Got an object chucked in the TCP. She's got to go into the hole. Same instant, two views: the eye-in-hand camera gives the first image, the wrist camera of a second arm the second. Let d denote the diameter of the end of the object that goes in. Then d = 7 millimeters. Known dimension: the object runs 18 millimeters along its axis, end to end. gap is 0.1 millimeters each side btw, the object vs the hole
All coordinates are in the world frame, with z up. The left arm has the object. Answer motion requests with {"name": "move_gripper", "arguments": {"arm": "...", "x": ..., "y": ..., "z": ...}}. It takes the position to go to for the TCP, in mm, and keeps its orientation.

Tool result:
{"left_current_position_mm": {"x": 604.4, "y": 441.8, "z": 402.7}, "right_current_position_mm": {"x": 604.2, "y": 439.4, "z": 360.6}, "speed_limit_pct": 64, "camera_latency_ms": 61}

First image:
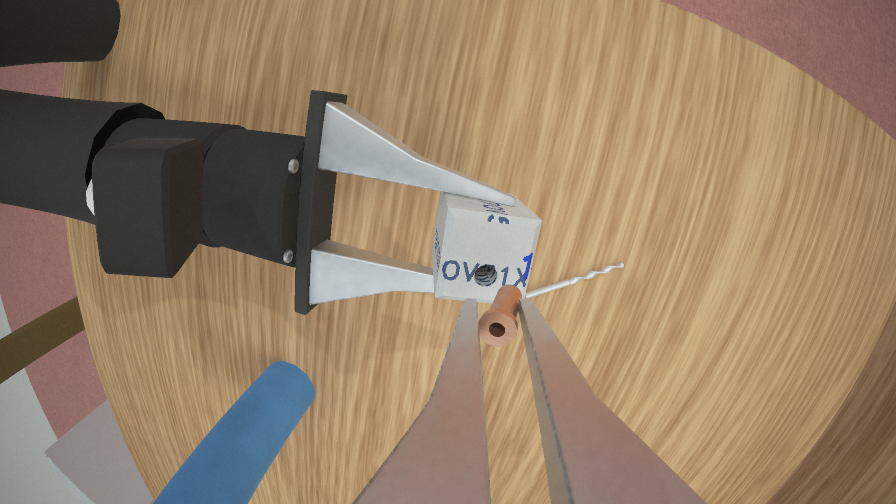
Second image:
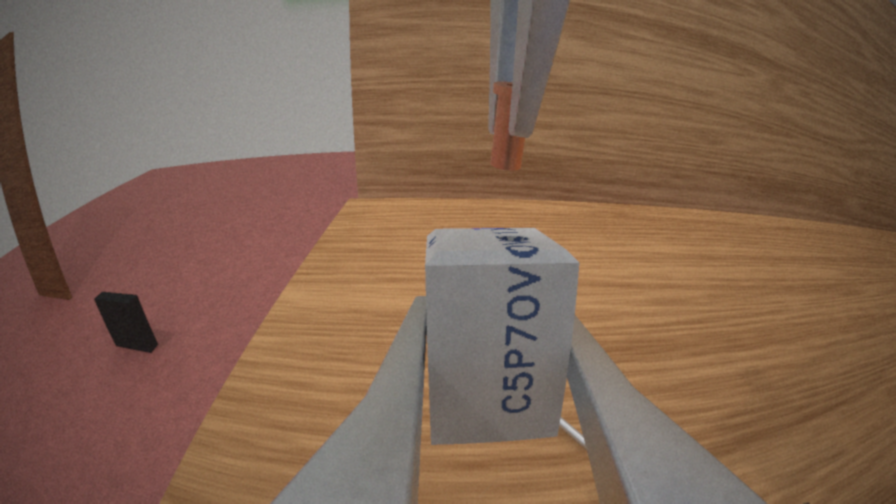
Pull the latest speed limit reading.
64%
